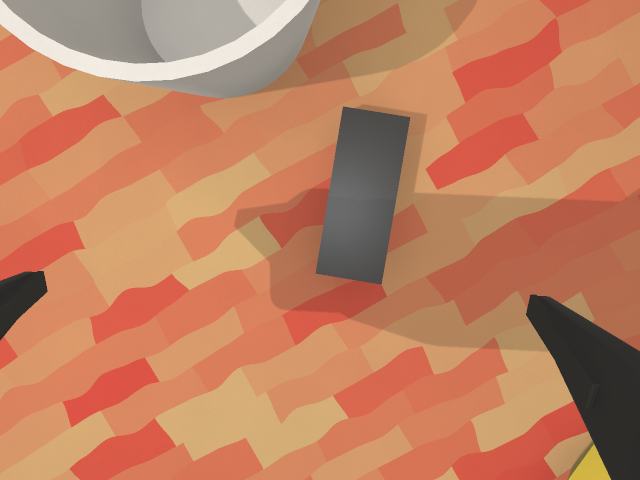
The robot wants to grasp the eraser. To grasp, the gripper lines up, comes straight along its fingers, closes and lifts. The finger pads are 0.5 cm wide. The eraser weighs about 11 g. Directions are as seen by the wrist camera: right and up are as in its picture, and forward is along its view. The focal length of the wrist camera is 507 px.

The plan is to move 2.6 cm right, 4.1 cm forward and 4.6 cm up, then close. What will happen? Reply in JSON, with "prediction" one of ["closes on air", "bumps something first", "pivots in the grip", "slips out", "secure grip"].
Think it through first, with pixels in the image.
Open fingertips: [202, 121] and [559, 135]
Their height above the table: 1.9 cm
Way in: clear.
Between the pads: nothing. They close 0.7 cm short of it.
Answer: {"prediction": "closes on air"}
